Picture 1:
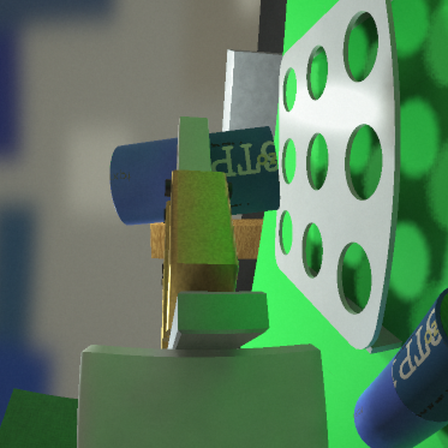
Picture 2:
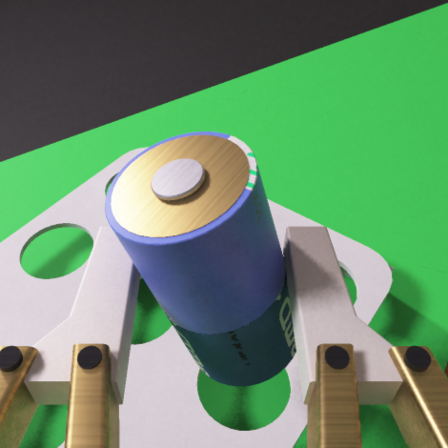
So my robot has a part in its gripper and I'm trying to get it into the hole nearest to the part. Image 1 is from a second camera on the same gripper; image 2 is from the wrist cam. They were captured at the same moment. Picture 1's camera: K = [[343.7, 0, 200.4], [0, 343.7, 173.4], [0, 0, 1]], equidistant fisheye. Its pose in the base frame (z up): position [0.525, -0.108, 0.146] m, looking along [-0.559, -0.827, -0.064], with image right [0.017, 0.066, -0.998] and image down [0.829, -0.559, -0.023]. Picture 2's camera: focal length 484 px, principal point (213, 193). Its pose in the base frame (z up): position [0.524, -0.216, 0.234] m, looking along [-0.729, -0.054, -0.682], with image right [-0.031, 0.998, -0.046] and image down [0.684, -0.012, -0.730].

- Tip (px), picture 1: (273, 167)
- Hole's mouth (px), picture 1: (361, 162)
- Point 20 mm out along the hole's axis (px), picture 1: (321, 160)
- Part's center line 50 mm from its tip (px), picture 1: (149, 182)
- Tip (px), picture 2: (245, 331)
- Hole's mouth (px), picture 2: (243, 382)
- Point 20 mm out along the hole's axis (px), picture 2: (243, 353)
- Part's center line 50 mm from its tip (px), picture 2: (194, 216)
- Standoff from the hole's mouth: 41.5 mm
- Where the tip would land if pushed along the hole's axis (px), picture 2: (245, 395)
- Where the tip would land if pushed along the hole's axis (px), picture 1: (365, 170)
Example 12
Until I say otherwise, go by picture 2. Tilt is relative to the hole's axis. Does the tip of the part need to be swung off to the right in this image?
No.
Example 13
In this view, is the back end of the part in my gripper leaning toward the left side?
Yes
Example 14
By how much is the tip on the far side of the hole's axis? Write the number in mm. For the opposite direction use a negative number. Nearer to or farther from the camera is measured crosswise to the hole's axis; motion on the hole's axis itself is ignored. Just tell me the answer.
-4.7
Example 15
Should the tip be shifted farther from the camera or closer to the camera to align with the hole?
Farther
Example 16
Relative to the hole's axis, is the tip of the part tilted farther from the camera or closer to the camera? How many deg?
Farther, 1°
